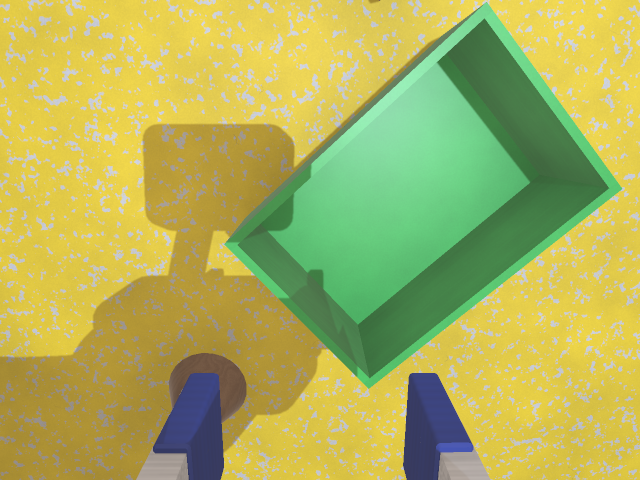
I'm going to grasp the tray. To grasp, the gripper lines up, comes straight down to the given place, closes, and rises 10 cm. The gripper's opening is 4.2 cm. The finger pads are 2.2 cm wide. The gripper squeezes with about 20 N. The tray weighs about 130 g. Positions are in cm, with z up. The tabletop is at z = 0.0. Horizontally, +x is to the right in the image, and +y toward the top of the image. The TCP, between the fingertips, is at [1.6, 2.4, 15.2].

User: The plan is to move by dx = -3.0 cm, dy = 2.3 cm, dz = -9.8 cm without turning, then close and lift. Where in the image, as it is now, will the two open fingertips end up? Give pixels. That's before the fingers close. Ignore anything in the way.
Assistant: [197, 229] and [293, 229]

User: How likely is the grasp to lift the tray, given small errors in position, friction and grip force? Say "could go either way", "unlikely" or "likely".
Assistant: likely

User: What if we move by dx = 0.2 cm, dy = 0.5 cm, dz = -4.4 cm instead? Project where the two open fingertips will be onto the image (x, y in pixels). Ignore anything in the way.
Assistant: [256, 319] and [385, 319]

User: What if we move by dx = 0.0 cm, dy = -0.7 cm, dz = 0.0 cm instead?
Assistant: [223, 449] and [403, 448]

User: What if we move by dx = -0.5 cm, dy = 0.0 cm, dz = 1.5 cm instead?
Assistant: [183, 470] and [397, 469]
